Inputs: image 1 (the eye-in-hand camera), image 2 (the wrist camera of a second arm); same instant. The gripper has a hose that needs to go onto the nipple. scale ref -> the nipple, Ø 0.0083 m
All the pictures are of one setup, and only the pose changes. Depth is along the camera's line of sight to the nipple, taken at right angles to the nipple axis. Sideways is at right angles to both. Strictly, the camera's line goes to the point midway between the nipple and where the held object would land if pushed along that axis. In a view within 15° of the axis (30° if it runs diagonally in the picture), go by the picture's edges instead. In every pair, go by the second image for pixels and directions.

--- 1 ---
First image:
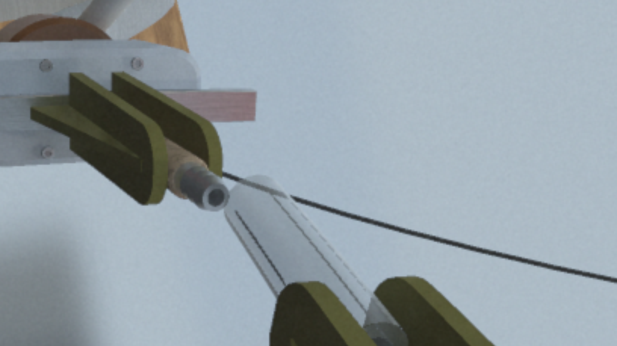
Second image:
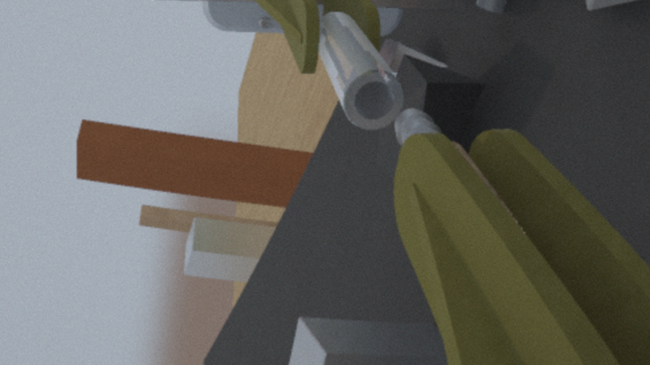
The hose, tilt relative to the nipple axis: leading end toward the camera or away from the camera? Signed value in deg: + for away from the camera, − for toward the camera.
-10
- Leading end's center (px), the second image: (374, 100)
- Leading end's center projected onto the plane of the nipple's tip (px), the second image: (387, 120)

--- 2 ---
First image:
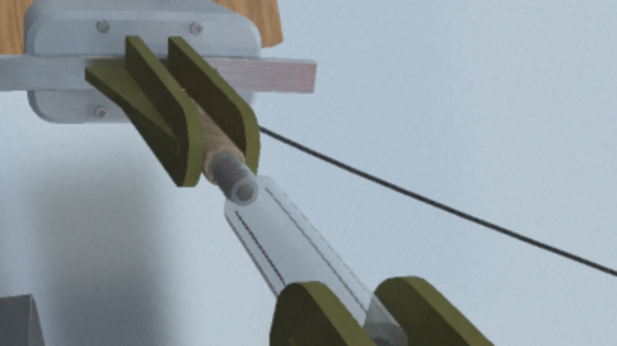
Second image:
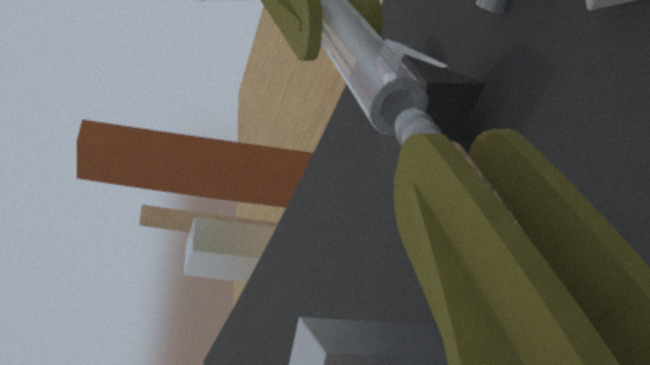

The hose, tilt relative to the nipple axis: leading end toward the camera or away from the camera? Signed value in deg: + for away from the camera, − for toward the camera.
0
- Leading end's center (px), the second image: (399, 107)
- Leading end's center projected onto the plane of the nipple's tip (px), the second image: (409, 122)

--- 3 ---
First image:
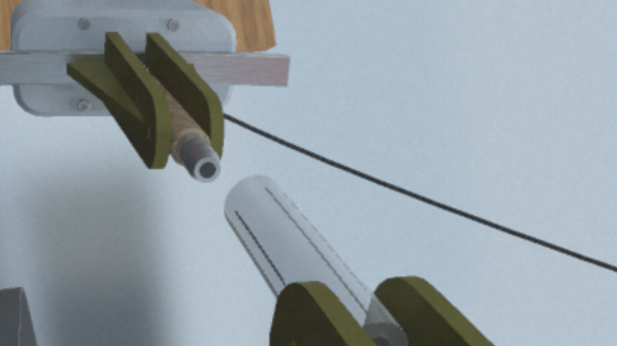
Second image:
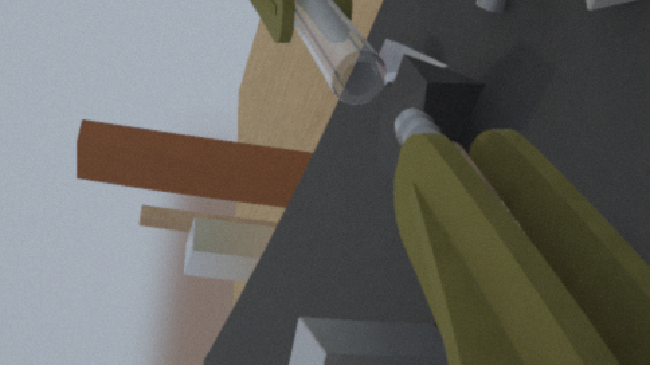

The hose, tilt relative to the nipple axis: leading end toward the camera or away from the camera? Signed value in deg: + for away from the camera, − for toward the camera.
-1
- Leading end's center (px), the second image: (359, 78)
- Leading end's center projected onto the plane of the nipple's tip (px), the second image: (389, 122)

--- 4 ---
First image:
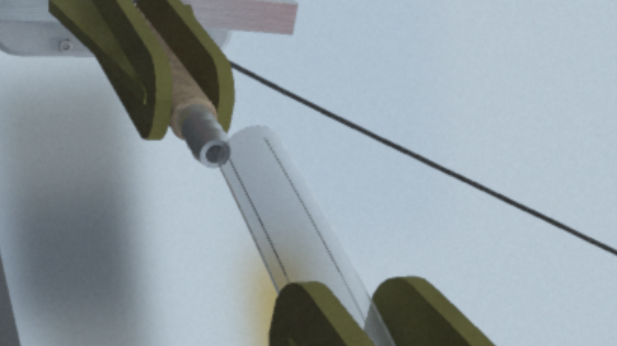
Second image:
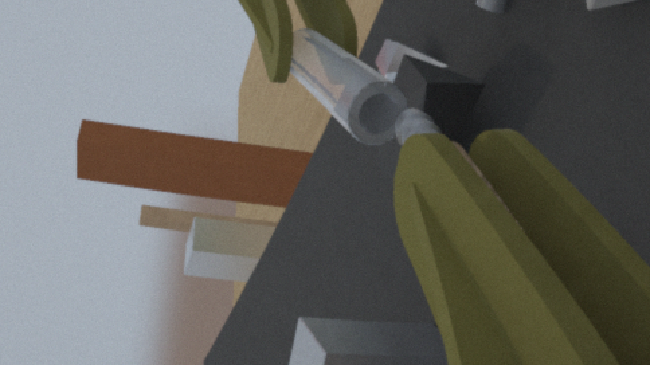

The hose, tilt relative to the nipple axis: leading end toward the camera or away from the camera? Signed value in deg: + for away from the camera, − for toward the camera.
-6
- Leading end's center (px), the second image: (378, 113)
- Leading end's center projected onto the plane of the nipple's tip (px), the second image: (381, 117)
